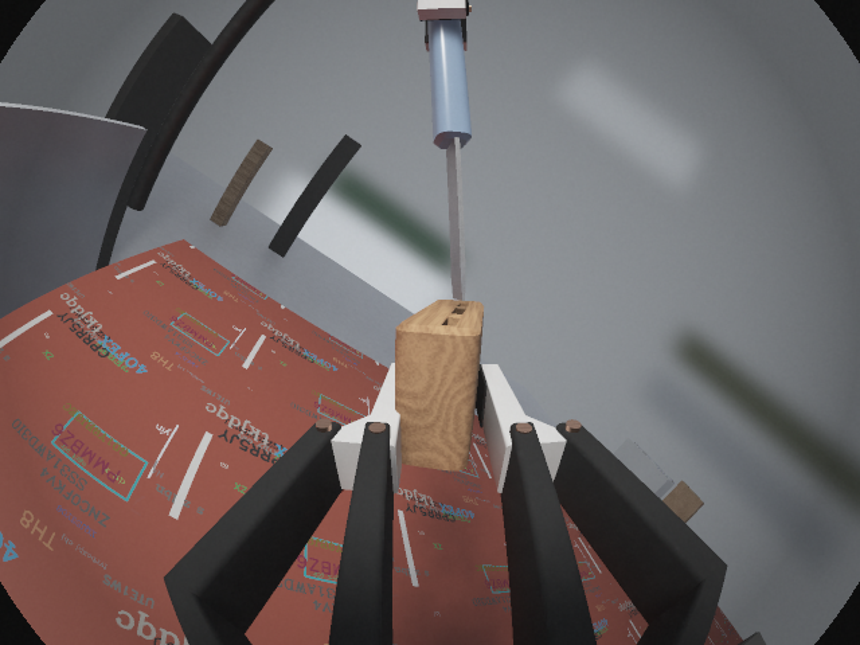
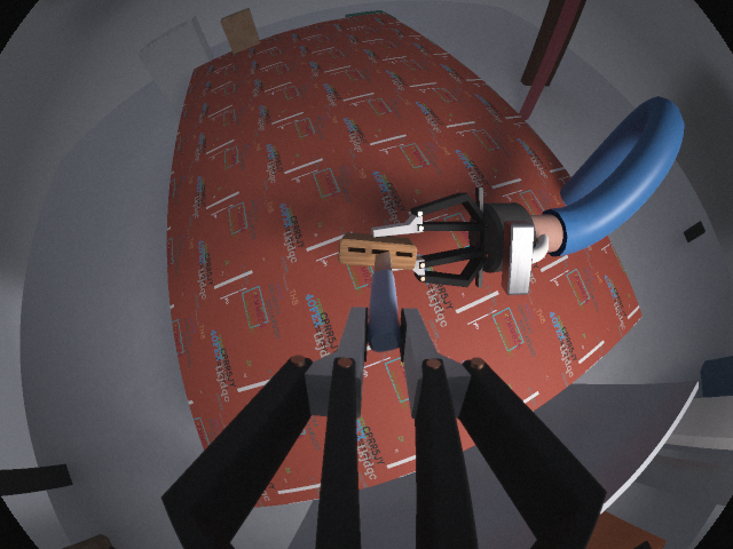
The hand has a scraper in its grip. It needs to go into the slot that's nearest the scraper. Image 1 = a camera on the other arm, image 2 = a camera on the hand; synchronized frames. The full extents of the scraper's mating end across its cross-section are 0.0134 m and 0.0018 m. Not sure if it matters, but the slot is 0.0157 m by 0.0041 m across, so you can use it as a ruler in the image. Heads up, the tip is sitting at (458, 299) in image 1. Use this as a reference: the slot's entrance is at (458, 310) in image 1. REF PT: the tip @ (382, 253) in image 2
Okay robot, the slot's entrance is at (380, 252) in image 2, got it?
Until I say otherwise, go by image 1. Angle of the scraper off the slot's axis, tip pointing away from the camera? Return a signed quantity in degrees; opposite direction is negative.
-1
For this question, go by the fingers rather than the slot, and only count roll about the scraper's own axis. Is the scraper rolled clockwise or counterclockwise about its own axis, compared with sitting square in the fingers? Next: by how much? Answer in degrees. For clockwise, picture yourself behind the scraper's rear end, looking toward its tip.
counterclockwise, 17°
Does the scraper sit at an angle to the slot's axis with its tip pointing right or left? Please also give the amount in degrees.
right, 4°
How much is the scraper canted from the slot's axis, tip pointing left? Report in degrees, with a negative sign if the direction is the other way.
-4
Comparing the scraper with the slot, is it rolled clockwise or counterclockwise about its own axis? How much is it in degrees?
counterclockwise, 21°
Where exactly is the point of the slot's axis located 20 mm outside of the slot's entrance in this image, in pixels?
(461, 257)
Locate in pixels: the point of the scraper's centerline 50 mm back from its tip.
(453, 166)
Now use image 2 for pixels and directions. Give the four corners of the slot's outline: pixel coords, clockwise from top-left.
(372, 249), (389, 250), (388, 255), (371, 253)
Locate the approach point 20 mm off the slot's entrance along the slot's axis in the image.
(381, 257)
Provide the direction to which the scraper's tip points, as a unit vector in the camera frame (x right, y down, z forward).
[0.05, -0.36, 0.93]
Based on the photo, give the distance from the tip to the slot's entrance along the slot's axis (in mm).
4 mm
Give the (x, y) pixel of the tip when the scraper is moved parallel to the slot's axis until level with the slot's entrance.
(382, 252)
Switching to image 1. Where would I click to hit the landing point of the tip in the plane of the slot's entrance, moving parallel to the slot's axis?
(458, 311)
